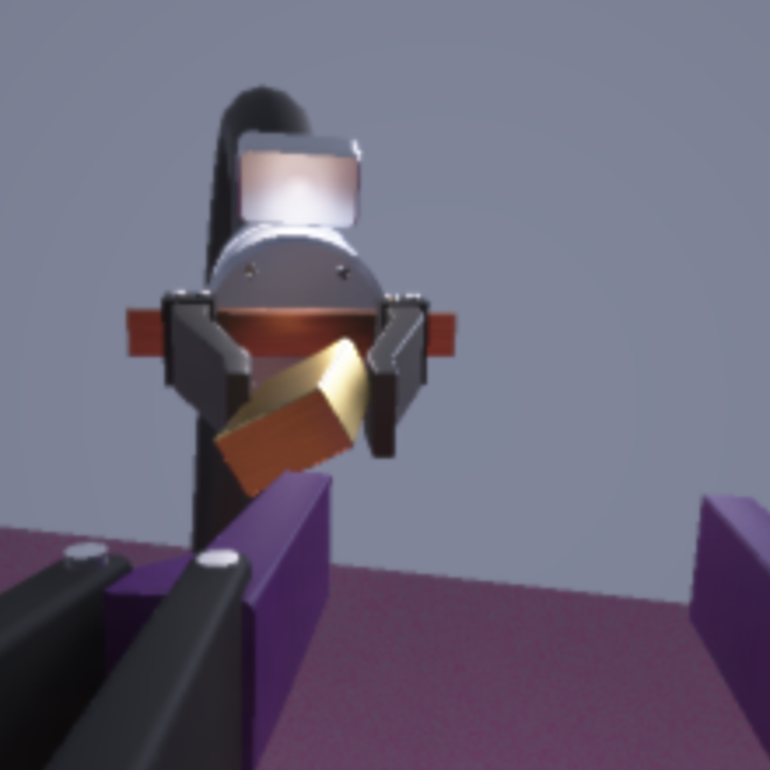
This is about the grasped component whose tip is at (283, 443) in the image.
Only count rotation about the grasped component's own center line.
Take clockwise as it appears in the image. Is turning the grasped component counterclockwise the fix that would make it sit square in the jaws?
no
